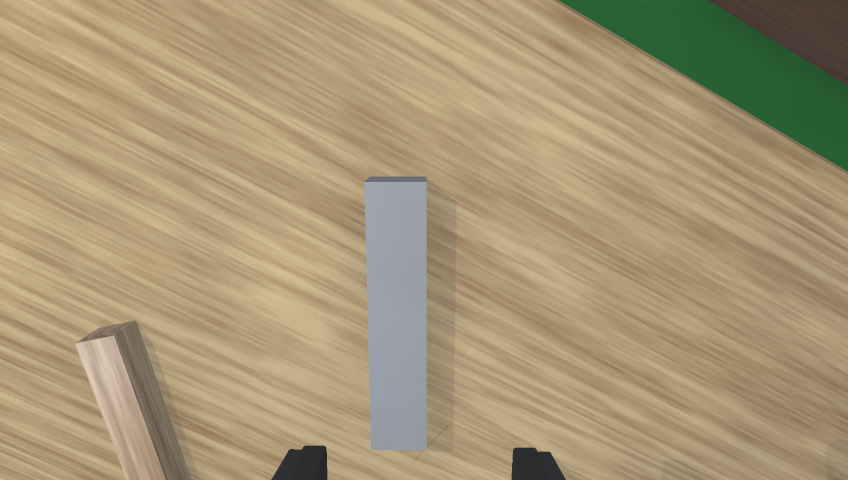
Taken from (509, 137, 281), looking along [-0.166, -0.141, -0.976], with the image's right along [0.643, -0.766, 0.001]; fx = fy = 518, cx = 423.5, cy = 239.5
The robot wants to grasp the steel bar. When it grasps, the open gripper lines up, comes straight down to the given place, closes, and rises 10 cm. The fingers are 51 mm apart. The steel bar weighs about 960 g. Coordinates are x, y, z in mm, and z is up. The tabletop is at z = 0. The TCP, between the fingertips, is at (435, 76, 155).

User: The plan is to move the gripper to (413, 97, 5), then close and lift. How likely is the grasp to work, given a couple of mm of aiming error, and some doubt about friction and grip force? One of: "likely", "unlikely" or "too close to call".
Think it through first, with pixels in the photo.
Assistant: Open fingertips: (322, 304) and (412, 305)
Their height above the table: 5 mm
Way in: a finger hits the steel bar at (422, 337).
Answer: unlikely

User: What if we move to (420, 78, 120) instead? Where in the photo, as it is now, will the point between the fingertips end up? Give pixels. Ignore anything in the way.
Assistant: (388, 436)

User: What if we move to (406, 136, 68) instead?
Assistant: (273, 312)
